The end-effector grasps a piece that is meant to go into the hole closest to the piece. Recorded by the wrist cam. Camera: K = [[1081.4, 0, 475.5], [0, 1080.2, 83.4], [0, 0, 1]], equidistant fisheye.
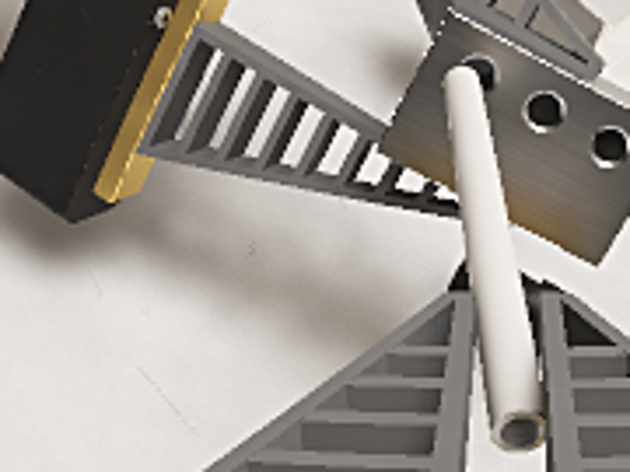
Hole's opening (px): [477, 75]
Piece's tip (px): [461, 83]
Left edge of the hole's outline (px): [459, 75]
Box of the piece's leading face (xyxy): [443, 66, 479, 99]
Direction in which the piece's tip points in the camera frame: [-0.08, -0.40, 0.91]

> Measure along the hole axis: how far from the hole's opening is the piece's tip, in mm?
Hard to tell from nearly end-on: roughly 0 to 19 mm. A side view would help.
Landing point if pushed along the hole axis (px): [464, 71]

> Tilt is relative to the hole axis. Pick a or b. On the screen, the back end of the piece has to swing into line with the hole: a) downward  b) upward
b

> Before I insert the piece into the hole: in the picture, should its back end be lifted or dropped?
Lifted

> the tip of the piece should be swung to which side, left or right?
right

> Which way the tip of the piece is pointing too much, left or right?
It points too much to the left.

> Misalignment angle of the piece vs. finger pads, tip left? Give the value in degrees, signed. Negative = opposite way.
6
